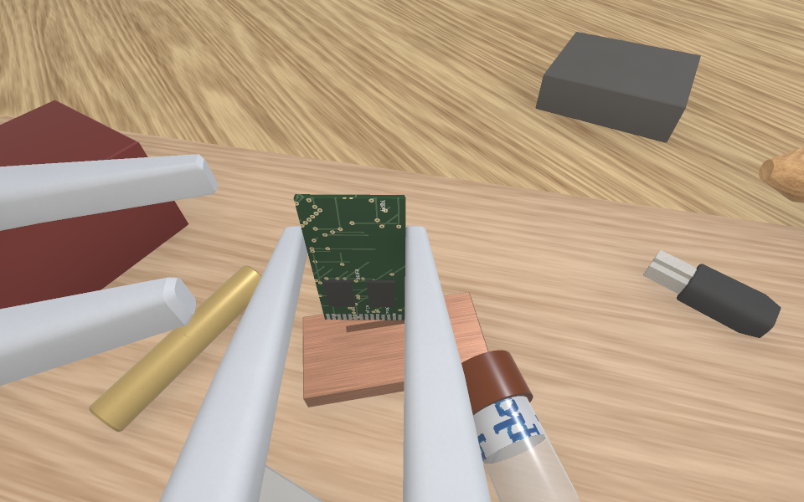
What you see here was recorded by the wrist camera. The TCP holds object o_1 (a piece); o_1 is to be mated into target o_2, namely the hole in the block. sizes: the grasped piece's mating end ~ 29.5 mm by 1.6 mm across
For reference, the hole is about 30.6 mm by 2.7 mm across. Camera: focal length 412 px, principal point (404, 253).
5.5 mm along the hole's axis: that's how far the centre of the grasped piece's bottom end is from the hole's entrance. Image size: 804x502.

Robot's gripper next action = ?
Turn the piece 10 deg counterclockwise, as seen from its back end. Shift the piece 7 mm right. Then push it straight in.
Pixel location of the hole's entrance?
(386, 323)
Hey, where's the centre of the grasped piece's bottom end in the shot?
(365, 318)
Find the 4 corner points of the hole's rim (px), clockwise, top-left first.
(345, 326), (425, 314), (426, 320), (346, 332)
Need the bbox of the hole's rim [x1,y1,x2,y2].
[345, 314, 426, 332]
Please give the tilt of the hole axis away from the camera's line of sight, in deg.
31 deg
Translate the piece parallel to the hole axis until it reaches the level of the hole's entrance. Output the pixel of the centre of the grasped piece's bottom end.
(366, 326)
